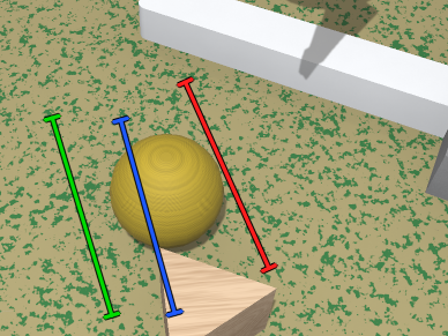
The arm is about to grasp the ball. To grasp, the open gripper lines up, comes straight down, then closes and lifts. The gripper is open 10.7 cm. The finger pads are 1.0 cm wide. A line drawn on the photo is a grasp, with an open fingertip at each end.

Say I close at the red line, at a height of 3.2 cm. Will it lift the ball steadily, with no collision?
No.
